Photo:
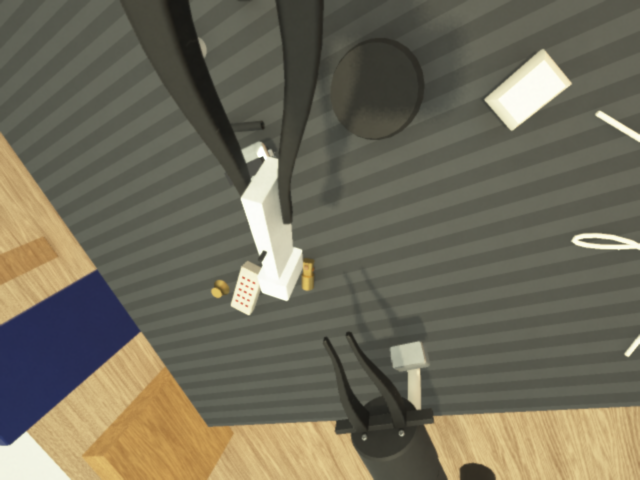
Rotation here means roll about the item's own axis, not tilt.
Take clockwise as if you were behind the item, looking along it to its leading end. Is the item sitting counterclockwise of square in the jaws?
no

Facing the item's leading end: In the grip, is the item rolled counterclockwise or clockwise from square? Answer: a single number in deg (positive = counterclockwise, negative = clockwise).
20

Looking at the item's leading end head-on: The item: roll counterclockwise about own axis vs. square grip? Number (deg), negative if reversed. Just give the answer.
20

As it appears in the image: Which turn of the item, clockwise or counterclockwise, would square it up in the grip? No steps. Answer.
counterclockwise
